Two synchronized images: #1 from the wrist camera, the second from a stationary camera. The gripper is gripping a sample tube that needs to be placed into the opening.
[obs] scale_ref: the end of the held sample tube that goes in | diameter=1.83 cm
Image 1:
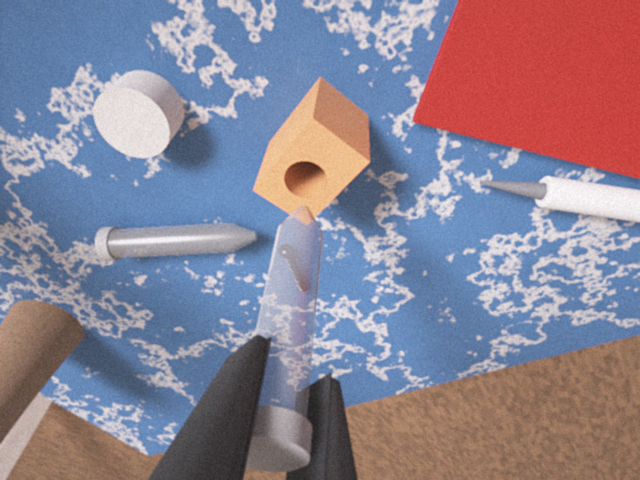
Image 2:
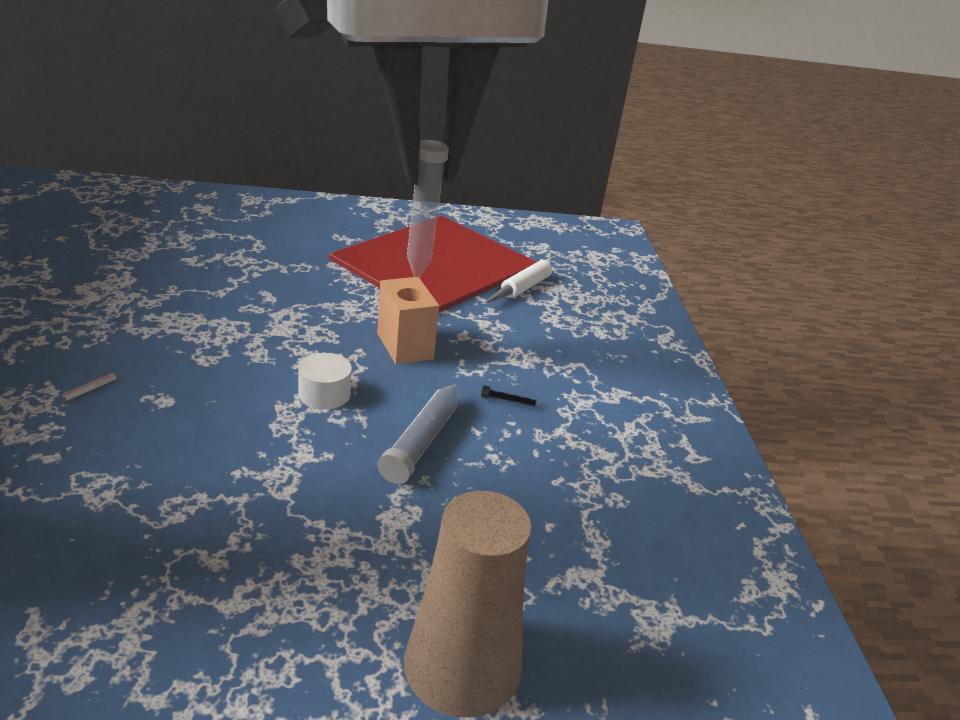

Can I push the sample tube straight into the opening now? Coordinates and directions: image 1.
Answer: No. Swing the sample tube's back end 2° closer to the camera, pivoting on its tip. Move the sample tube 1.5 mm left and 3.9 mm closer to the camera. Then slide it straight in.
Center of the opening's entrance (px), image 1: [305, 180]
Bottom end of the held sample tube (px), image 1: [304, 209]
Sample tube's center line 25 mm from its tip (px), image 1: [297, 249]
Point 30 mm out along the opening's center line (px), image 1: [298, 220]
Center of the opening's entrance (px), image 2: [410, 294]
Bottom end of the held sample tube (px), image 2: [417, 276]
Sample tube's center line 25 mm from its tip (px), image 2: [420, 246]
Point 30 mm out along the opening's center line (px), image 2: [412, 259]
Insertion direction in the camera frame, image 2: [-0.12, 0.83, 0.55]
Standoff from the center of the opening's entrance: 16.8 mm
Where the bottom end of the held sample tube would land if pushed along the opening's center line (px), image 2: [415, 295]
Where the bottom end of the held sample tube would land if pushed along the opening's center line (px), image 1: [307, 188]
